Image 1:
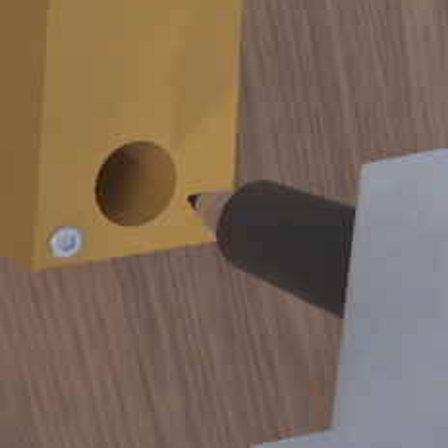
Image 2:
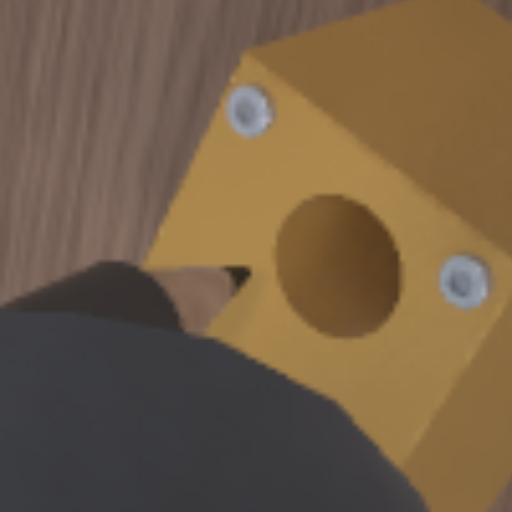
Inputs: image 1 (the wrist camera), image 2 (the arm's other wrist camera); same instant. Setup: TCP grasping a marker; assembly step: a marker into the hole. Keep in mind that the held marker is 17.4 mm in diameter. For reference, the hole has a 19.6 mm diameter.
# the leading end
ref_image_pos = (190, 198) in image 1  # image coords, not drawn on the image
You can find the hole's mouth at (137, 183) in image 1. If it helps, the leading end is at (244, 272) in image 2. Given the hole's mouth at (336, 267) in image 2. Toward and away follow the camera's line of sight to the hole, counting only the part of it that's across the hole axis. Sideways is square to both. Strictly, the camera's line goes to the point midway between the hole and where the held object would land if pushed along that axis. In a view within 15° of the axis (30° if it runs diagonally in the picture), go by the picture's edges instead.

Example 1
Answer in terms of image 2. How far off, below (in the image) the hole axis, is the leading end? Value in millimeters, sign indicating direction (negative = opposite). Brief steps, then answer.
Leading end at (244, 272), hole at (336, 267)
Gap along the axis ≈ 16.3 mm
Pushed straight in, it lands at (319, 240)
Its miss has a component of 31.4 px up in the image
Scale that way ≈ 7.61 px/mm
Offset = 31.4 / 7.61 = 4.1 mm
Final answer: -4.1
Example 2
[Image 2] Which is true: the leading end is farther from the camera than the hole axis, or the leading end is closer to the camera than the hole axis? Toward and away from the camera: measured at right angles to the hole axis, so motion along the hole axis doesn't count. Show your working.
Image 2: leading end at (244, 272), hole at (336, 267)
Image 1: leading end at (190, 198), hole at (137, 183)
Let g be the gap along the axis, d the offset away from image 2's camera, and s the offset downward in image 2
s ≈ -4.1 mm
In image 2 it looks 10.5 mm out along the axis: 0.61 g + 0.79 d + 0.01 s = 10.5
In image 1 it looks 0.2 mm across the axis (down is positive): -0.97 d - 0.24 s = 0.2
Solving: g = 16.2 mm, d = 0.8 mm
Final answer: farther
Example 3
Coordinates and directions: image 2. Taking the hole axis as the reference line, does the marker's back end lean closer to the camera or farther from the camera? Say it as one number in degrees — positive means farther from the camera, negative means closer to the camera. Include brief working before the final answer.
If it were straight, the marker would be seen about 40° from end-on
It's seen about 36° from end-on
Its back end leans 40 - 36 = 4° closer to the camera, so its leading end points farther from the camera
Final answer: -4
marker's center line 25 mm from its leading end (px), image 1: (252, 222)
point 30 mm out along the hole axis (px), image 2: (195, 329)
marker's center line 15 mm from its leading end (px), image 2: (178, 304)
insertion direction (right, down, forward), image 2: [0.72, -0.31, 0.61]
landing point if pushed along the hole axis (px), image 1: (153, 188)
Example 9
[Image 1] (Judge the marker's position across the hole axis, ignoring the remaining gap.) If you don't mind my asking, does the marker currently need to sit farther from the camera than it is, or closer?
closer
